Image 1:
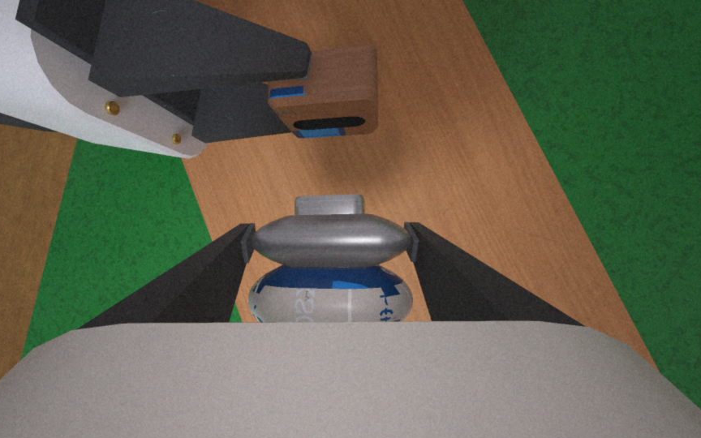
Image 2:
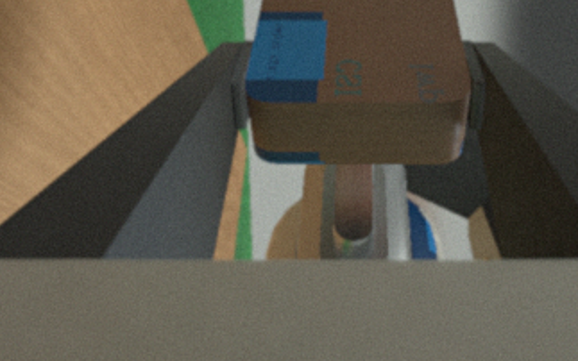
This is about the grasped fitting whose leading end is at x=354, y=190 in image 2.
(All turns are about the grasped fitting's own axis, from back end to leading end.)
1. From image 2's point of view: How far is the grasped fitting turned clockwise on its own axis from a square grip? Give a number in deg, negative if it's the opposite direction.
+9

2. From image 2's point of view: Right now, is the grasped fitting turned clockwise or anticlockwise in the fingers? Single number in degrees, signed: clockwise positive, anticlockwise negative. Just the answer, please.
+9

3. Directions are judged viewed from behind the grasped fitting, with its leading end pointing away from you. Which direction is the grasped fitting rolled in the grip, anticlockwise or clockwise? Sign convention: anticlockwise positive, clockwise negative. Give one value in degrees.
+9

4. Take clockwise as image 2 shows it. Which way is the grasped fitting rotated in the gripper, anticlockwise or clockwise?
Clockwise
